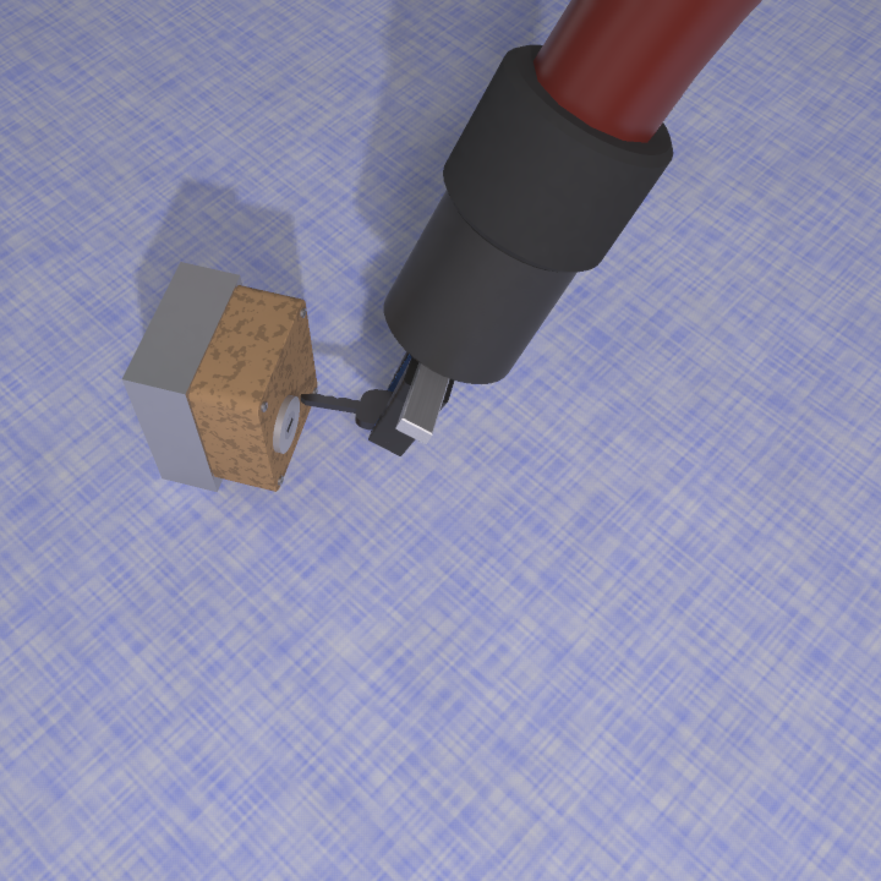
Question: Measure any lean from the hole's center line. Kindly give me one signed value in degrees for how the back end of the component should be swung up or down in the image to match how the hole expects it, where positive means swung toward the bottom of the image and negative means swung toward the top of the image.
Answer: +4°
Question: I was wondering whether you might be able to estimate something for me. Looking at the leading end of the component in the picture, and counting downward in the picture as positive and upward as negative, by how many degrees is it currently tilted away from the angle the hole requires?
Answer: +4°
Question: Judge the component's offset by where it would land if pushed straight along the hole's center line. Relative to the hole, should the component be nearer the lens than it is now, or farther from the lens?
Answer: Nearer
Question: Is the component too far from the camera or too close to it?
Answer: Too far from the camera, by 6 mm.
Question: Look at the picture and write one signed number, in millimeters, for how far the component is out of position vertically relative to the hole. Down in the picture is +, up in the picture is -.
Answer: -13 mm
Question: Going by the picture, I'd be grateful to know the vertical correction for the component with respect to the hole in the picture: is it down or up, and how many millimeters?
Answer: Down, 13 mm
